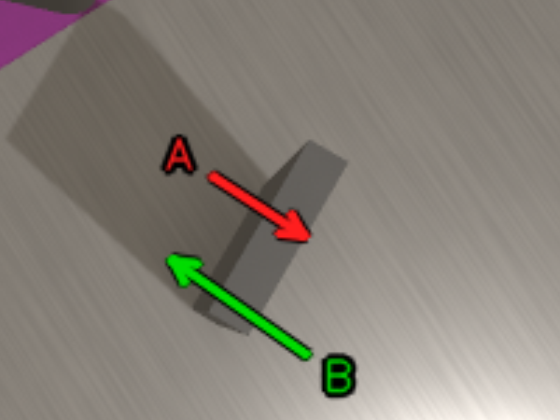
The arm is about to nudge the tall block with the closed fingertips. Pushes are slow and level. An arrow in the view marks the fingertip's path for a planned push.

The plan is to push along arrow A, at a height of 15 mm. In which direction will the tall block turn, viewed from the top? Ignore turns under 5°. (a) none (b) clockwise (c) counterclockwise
b
